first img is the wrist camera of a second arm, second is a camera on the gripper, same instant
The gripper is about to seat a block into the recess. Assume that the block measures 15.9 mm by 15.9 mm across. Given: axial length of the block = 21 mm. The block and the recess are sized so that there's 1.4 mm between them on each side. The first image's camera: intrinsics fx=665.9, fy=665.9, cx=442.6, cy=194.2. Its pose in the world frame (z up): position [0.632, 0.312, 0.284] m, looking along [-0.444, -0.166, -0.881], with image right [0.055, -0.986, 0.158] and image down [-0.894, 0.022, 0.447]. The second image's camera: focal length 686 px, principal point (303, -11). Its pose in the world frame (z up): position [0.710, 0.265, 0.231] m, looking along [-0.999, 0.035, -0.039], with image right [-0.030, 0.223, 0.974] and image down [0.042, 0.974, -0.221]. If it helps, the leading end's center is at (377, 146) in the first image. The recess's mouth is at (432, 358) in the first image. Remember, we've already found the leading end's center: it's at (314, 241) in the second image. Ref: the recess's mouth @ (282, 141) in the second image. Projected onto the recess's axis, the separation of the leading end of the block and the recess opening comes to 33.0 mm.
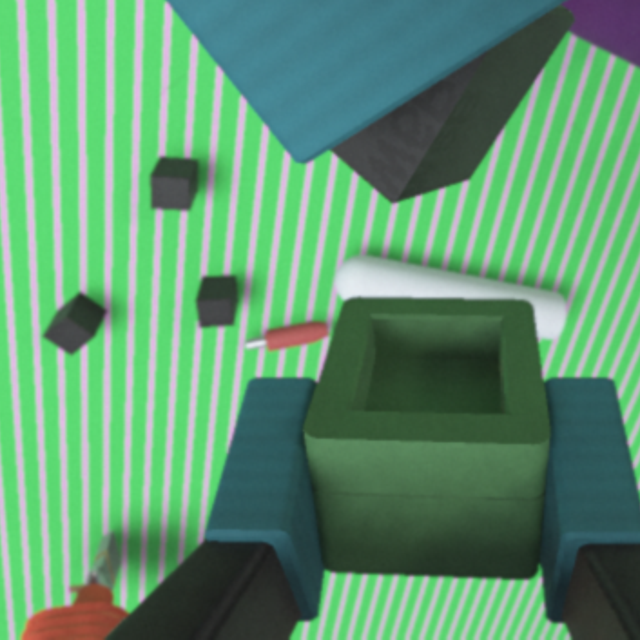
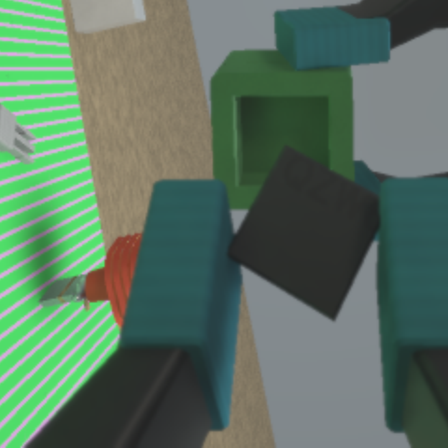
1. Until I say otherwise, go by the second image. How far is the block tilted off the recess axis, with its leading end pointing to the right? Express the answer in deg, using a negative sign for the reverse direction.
4
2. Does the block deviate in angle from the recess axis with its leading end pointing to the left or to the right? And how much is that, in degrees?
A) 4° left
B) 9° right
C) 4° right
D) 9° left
C
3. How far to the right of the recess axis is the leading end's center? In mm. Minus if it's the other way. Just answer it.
7.7
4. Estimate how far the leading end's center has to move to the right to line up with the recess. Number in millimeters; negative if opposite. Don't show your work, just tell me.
-7.7
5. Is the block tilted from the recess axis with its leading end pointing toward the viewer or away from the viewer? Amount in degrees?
30° away
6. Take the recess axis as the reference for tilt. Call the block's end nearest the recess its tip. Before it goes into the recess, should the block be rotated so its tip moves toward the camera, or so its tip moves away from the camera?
It should be rotated so its tip moves toward the camera.
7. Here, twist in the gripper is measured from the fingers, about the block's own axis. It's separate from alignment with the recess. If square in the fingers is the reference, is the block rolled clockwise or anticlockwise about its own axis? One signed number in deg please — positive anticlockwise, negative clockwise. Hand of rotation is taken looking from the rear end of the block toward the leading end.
-29
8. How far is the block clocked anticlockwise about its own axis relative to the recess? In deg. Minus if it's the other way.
-29
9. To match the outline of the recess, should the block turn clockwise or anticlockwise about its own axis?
anticlockwise
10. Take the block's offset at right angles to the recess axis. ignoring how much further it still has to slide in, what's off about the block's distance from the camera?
it's too far
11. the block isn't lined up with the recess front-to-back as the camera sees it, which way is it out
back, away from the camera
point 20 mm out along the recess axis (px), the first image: (429, 226)
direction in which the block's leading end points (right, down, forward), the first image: [-0.50, 0.77, 0.39]
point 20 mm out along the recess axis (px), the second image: (274, 179)
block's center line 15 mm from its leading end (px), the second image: (310, 232)
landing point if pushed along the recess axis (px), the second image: (318, 164)
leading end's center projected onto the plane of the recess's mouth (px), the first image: (391, 395)
